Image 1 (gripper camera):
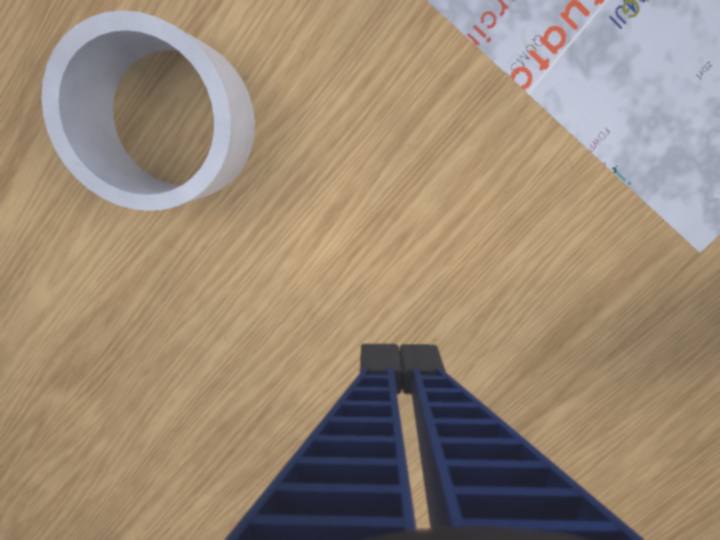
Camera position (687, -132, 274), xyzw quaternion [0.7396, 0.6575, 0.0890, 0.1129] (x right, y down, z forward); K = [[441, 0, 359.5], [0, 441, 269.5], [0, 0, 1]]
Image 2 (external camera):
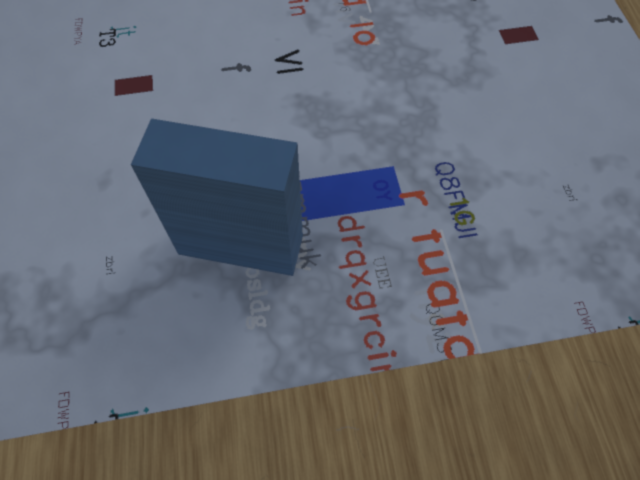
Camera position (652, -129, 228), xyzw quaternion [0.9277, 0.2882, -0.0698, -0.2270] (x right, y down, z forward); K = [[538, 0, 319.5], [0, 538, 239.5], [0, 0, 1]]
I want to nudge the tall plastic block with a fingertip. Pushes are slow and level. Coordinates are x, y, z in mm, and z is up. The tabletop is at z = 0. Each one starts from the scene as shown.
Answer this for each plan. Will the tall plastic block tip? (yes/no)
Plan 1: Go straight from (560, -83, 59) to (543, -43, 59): yes
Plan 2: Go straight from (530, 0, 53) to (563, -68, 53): yes
